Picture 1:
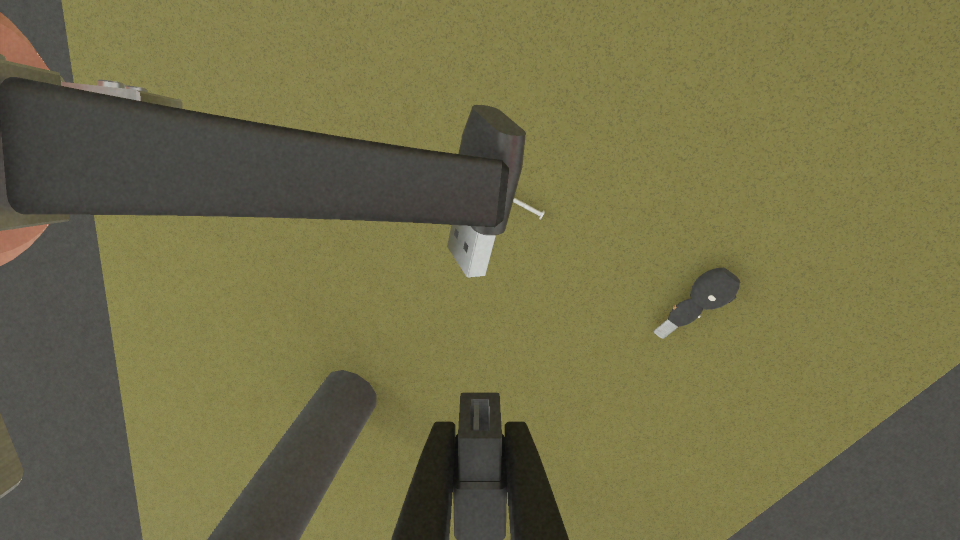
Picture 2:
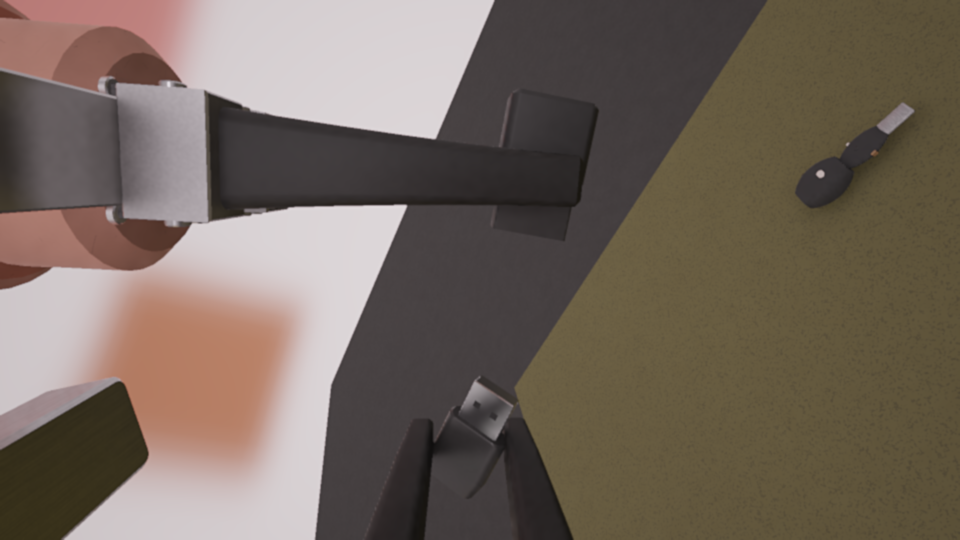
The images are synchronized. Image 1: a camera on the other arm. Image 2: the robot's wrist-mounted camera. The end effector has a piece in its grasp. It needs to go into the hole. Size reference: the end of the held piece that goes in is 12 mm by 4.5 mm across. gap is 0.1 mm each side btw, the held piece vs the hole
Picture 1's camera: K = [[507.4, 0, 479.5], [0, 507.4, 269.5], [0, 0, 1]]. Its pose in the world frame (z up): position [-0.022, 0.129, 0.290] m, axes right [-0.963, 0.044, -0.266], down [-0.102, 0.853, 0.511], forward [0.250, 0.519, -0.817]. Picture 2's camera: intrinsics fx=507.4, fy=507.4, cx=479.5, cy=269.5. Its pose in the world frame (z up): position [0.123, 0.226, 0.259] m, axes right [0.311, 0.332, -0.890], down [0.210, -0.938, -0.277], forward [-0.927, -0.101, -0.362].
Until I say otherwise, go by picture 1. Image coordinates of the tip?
(465, 261)
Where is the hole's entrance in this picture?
(479, 414)
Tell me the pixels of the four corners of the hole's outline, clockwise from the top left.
(470, 399), (489, 399), (489, 430), (470, 430)
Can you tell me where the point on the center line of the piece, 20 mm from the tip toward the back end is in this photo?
(484, 179)
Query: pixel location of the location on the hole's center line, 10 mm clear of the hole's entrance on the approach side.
(479, 380)
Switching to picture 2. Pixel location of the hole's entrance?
(526, 232)
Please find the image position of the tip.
(497, 390)
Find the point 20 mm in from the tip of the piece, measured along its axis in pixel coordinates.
(467, 447)
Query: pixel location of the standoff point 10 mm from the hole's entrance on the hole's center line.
(518, 271)
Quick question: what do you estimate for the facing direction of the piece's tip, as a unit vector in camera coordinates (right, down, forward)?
[0.39, -0.86, -0.34]
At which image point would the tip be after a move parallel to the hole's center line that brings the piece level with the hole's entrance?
(528, 234)
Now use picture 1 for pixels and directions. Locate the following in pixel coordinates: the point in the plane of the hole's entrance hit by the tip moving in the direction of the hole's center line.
(467, 413)
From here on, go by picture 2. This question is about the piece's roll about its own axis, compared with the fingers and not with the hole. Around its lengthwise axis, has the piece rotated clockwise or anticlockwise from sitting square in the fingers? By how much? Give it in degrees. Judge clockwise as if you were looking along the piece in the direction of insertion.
anticlockwise, 28 degrees
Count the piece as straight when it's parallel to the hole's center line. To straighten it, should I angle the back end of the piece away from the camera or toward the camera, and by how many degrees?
Toward the camera, 10 degrees
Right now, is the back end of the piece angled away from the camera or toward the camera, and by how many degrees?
Away from the camera, 10 degrees
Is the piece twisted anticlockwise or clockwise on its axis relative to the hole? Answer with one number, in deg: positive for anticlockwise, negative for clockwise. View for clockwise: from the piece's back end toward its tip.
26
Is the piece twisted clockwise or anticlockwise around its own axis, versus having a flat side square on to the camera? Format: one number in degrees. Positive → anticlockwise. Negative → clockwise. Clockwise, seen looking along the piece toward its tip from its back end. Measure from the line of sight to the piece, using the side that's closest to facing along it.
9
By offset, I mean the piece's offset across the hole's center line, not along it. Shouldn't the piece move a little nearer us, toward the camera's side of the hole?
No
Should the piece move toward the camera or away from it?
away
